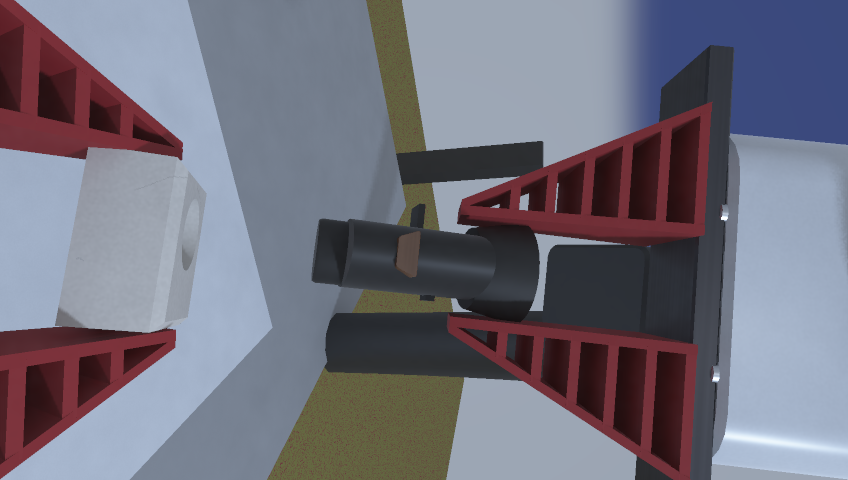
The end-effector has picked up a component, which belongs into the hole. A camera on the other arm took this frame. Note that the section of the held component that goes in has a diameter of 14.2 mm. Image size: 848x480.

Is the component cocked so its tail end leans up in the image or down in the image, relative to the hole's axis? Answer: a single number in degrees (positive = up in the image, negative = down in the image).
0
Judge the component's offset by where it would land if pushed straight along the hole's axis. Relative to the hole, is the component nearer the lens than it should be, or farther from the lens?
Farther
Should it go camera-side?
Yes.
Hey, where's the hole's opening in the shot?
(191, 234)
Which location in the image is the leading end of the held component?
(315, 250)
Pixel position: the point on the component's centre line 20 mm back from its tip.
(404, 260)
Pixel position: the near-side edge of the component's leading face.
(316, 250)
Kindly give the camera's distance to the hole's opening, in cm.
11.4 cm
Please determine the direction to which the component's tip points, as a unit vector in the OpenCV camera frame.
[-0.96, -0.12, -0.24]
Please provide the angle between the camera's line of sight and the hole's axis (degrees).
80
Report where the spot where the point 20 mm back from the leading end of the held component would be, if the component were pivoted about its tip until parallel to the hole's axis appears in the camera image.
(404, 260)
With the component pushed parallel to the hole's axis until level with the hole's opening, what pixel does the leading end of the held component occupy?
(194, 235)
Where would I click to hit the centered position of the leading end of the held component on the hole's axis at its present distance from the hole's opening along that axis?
(316, 249)
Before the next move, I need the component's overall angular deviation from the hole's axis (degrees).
0
